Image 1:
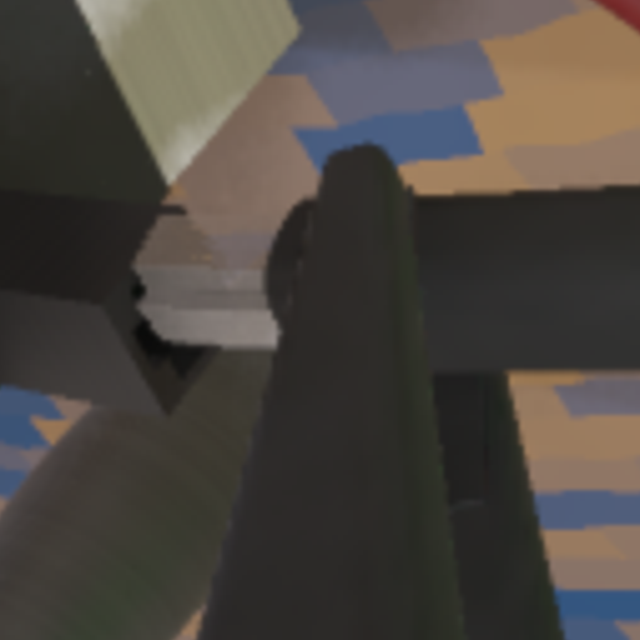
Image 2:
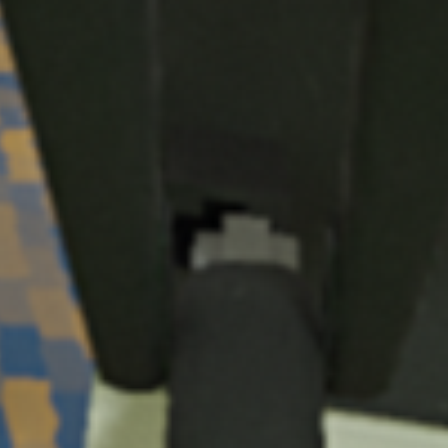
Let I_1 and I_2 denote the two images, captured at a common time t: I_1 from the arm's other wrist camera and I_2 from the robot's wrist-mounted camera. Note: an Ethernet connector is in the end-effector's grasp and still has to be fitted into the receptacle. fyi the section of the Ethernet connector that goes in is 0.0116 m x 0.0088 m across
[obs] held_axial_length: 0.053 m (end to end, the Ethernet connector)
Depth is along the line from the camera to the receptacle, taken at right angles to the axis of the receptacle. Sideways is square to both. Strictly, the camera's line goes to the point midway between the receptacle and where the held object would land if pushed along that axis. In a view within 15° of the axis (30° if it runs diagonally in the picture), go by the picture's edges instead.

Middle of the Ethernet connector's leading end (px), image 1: (171, 279)
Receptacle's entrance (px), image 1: (175, 312)
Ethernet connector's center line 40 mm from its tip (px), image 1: (573, 281)
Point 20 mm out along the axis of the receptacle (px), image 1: (353, 333)
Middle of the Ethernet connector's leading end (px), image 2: (246, 259)
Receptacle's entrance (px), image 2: (219, 245)
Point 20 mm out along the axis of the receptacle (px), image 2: (218, 302)
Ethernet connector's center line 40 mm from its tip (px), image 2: (245, 426)
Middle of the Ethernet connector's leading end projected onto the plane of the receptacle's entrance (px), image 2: (246, 258)
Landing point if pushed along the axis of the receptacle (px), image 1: (167, 279)
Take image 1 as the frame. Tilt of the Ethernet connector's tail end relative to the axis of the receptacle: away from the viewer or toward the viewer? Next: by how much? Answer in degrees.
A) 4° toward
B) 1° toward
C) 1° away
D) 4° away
D
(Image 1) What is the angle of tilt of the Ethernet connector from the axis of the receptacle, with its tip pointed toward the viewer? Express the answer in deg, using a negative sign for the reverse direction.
4
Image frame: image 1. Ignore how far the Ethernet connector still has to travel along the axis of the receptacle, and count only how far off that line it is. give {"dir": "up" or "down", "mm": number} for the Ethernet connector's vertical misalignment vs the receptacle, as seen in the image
{"dir": "up", "mm": 3.1}
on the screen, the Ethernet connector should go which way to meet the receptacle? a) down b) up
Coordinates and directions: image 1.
a
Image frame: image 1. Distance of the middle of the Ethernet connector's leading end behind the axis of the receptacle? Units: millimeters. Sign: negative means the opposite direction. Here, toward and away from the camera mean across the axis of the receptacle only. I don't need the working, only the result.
-1.7
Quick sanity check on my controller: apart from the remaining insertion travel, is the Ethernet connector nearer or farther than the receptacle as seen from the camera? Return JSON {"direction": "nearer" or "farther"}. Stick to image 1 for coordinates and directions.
{"direction": "nearer"}
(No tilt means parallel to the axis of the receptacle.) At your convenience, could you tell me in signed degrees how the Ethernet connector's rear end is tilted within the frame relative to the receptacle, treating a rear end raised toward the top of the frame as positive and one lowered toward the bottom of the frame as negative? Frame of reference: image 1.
+4°
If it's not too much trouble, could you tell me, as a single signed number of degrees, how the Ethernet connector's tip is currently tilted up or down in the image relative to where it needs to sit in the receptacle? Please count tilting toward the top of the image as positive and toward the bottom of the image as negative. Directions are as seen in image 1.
-4°
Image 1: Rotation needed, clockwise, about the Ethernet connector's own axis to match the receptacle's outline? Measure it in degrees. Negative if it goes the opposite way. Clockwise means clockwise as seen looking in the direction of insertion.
7
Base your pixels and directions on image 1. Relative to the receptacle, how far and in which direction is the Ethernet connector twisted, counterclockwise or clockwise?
It's twisted 7° counterclockwise.
